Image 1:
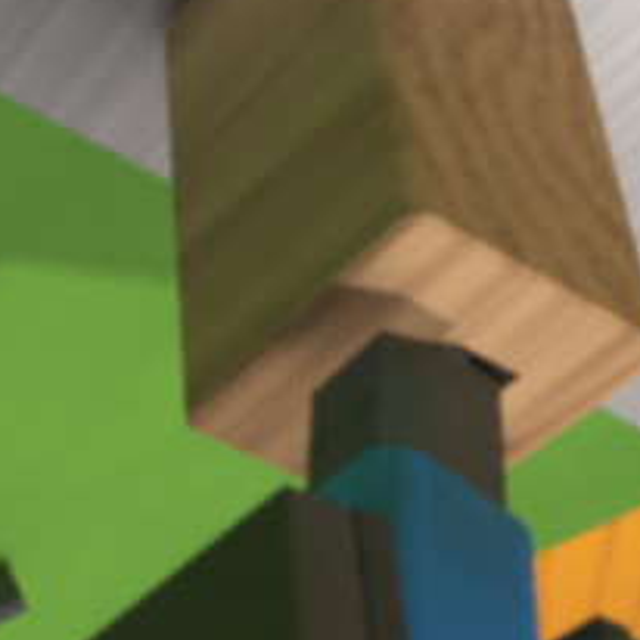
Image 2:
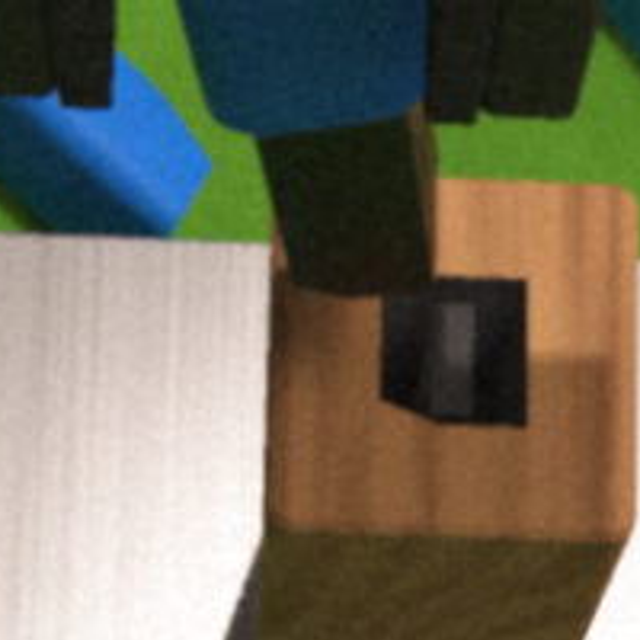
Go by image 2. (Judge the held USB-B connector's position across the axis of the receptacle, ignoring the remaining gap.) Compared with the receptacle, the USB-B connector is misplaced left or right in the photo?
Left
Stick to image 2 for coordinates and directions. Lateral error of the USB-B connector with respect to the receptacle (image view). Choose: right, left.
Left
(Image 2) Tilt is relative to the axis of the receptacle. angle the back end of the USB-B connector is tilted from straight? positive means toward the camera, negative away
-3°
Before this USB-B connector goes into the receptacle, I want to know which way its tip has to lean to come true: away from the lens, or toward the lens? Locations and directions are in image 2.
Away from the lens
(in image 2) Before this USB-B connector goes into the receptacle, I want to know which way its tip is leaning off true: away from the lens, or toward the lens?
Toward the lens
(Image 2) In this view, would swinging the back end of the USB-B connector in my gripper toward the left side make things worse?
Yes
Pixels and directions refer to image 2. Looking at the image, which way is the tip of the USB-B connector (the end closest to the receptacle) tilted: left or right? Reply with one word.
right
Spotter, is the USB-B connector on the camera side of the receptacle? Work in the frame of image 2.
No
